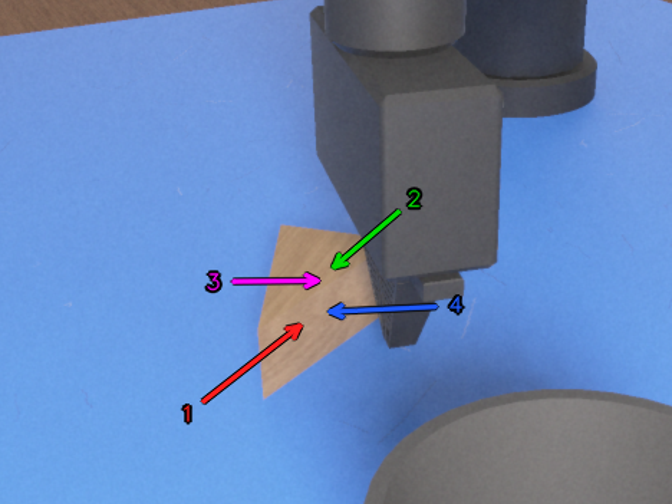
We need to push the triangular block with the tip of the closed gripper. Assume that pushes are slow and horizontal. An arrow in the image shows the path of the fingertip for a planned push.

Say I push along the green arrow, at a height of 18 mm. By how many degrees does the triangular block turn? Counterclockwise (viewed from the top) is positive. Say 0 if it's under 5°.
0
